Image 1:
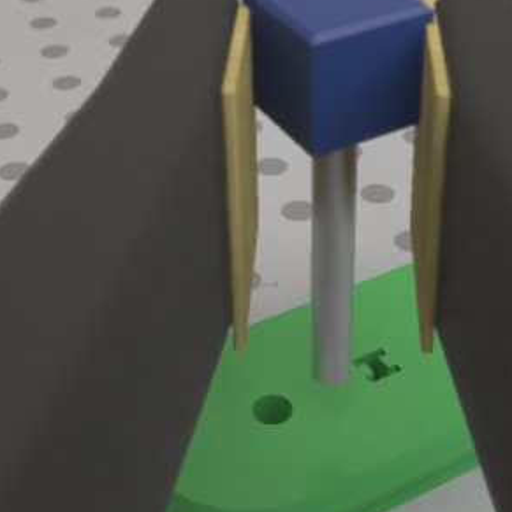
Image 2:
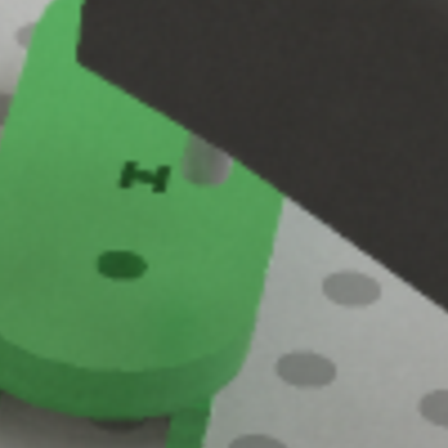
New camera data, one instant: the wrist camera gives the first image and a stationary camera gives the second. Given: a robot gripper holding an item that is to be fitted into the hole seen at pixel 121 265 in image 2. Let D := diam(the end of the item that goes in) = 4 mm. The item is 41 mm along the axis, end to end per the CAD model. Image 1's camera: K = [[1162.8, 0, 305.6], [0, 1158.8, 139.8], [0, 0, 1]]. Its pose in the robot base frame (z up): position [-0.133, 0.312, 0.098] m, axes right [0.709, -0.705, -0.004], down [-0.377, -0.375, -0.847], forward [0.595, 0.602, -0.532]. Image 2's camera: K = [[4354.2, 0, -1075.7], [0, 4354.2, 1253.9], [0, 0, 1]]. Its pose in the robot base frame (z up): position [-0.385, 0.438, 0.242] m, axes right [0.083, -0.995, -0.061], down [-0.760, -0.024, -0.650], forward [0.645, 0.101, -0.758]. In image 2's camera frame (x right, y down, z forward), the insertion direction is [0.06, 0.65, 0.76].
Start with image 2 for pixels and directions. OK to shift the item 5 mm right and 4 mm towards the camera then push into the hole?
No. That move goes the wrong way. Move the item 5 mm left and 4 mm towards the camera. Then guide it straight in.
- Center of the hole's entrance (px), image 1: (272, 409)
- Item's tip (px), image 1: (331, 371)
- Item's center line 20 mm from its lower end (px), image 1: (333, 207)
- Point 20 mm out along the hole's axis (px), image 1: (268, 256)
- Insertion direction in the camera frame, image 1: [0.00, 0.85, 0.53]
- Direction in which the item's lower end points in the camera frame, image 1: [0.00, 0.84, 0.54]
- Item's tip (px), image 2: (205, 172)
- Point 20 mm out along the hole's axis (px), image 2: (157, 63)
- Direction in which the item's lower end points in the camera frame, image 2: [0.05, 0.65, 0.76]
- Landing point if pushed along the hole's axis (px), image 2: (190, 247)
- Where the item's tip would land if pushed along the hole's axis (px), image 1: (330, 427)
